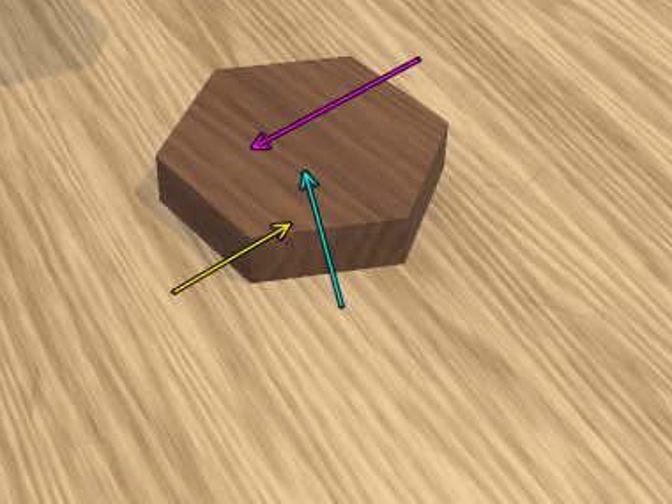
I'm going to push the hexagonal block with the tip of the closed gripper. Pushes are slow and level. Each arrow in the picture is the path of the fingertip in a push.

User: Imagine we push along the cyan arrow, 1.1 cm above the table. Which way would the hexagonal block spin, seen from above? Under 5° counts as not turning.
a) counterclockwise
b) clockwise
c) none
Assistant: c
